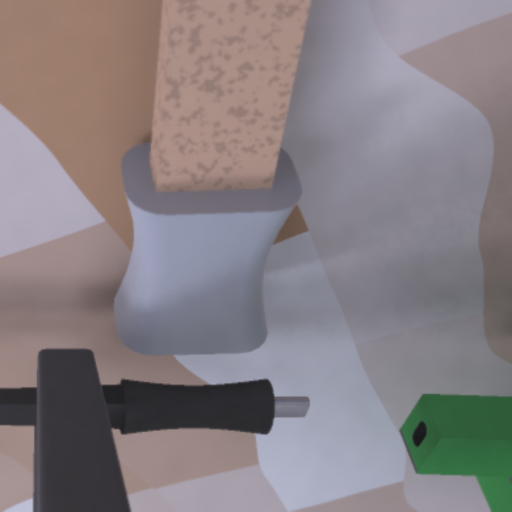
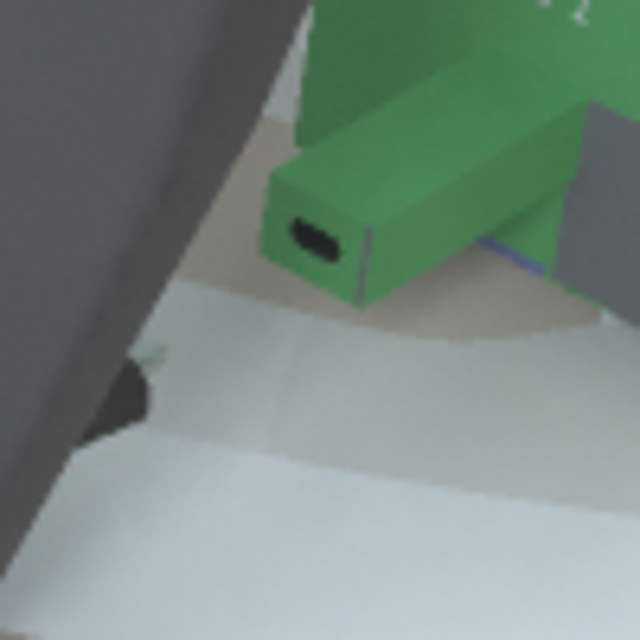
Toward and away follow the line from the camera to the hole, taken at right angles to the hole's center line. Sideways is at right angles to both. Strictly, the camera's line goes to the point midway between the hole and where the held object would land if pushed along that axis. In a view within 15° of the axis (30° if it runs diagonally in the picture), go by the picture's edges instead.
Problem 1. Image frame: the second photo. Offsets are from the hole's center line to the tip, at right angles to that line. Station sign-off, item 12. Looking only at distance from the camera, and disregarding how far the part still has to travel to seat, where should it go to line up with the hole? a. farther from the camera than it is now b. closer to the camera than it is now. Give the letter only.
b
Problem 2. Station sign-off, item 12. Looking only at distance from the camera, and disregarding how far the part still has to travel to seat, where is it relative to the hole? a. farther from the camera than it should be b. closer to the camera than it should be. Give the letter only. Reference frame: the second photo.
a
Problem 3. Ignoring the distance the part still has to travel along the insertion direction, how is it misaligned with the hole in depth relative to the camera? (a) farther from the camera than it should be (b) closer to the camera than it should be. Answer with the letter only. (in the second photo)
a
